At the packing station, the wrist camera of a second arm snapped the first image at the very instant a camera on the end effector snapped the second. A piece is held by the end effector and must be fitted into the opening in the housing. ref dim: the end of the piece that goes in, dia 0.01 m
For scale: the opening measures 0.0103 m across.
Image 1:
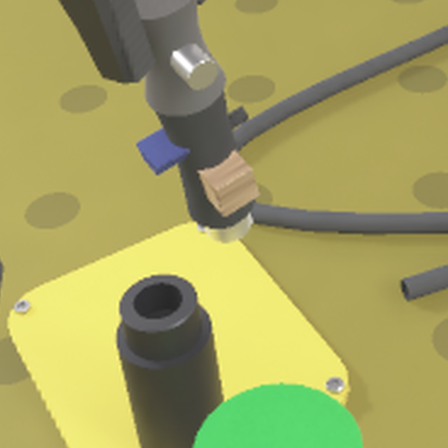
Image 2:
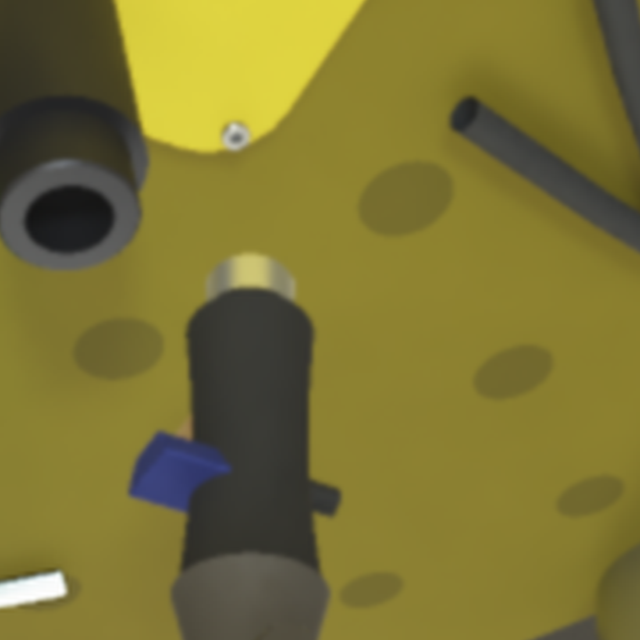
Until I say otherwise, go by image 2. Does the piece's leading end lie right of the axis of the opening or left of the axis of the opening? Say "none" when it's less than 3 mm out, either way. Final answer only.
right
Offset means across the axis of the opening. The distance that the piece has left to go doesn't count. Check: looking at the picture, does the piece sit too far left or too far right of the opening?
Too far right
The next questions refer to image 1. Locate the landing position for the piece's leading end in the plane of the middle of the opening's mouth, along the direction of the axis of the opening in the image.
(232, 250)
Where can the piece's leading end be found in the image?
(228, 225)
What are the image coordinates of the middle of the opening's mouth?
(157, 300)
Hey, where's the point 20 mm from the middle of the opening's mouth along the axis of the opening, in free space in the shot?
(143, 227)
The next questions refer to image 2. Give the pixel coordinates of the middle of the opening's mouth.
(69, 220)
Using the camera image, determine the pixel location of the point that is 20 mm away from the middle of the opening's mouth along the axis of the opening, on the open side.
(90, 353)
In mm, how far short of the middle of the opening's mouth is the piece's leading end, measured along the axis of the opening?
7 mm
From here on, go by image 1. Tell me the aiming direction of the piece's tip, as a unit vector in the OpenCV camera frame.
[0.17, 0.73, 0.67]
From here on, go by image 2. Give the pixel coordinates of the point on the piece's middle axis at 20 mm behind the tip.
(250, 421)
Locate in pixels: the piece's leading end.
(250, 284)
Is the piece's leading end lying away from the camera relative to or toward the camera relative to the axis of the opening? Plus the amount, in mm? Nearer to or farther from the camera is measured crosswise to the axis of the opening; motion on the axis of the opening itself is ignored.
away, 8 mm
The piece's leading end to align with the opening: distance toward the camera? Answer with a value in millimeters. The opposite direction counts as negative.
8
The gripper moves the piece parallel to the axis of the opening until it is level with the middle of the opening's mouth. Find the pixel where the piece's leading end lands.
(238, 239)
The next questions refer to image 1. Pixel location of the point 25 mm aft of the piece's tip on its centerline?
(203, 145)
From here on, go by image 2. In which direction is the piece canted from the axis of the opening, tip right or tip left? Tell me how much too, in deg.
right, 10 deg
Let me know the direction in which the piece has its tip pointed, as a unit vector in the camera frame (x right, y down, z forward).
[0.00, -0.82, 0.57]
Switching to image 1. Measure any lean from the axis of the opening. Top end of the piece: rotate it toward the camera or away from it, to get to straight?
Away
